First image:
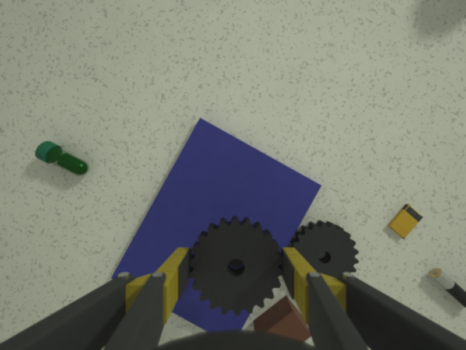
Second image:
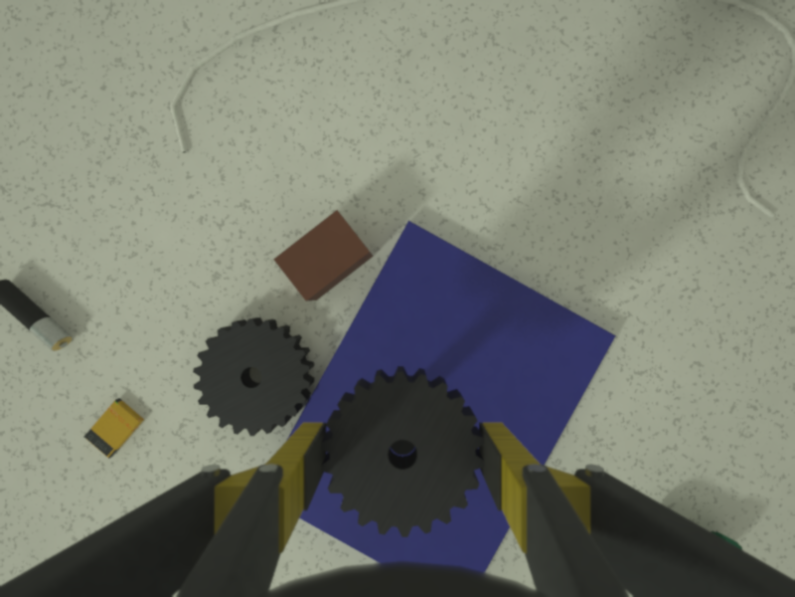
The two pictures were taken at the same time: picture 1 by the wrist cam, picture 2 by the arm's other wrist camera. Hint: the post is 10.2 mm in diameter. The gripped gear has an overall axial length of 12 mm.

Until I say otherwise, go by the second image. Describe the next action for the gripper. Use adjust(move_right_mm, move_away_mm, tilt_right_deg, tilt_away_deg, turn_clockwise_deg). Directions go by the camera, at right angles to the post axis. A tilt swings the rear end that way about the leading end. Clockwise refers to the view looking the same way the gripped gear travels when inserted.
adjust(0.0, 0.0, 0, 0, 0)
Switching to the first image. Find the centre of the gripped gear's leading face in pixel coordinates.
[236, 260]
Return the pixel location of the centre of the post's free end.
[236, 260]
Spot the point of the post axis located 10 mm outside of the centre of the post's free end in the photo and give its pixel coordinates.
[236, 266]
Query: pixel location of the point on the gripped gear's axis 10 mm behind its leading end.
[236, 266]
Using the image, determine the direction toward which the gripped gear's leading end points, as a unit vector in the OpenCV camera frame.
[0.00, 0.00, 1.00]
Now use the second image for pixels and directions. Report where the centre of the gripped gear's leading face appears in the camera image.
[402, 442]
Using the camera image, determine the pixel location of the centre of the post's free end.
[402, 442]
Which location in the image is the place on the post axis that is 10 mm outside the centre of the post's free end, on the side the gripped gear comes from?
[402, 452]
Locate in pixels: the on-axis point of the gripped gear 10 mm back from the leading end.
[402, 452]
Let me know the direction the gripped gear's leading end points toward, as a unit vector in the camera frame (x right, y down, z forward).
[0.00, 0.00, 1.00]
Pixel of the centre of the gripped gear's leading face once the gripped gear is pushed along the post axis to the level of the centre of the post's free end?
[402, 442]
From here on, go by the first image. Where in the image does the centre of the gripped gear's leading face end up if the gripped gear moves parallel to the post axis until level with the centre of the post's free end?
[236, 260]
